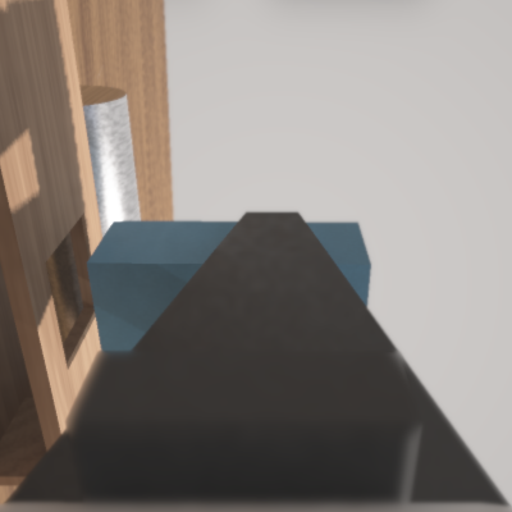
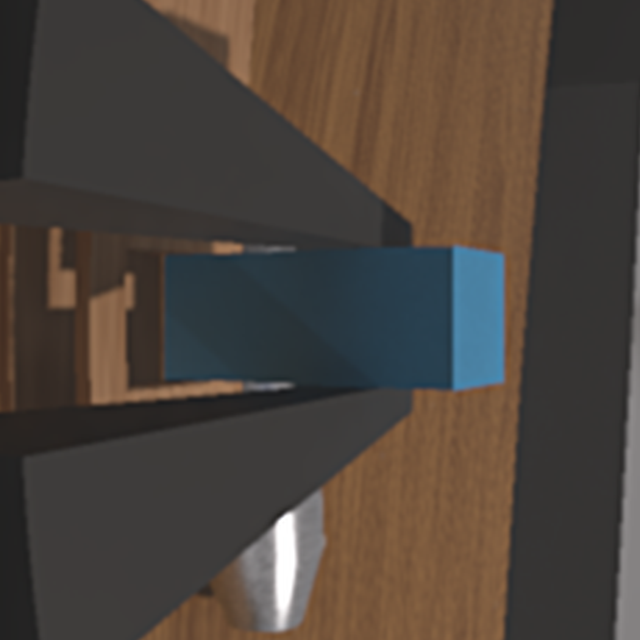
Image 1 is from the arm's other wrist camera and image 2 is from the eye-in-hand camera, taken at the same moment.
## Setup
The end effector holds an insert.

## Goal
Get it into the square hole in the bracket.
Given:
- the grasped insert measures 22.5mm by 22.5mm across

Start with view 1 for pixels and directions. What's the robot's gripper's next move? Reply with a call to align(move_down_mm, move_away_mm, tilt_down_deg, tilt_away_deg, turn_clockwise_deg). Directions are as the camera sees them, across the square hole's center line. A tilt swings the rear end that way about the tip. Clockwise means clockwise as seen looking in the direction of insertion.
align(0.9, -0.7, 0, 0, 0)
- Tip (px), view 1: [107, 284]
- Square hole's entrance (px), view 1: [76, 288]
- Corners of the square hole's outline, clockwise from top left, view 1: [83, 215], [99, 307], [68, 366], [46, 264]
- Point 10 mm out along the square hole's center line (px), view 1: [120, 288]
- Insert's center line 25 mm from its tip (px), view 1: [216, 285]
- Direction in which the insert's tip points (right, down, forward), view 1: [-1.00, -0.01, -0.01]
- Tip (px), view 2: [201, 317]
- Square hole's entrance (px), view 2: [170, 319]
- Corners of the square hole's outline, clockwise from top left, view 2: [128, 250], [210, 257], [210, 381], [128, 388]
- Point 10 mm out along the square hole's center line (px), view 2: [210, 319]
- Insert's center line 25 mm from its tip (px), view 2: [309, 317]
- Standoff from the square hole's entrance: 7.0 mm
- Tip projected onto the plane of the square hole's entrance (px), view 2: [174, 317]
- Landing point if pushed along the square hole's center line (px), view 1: [77, 284]
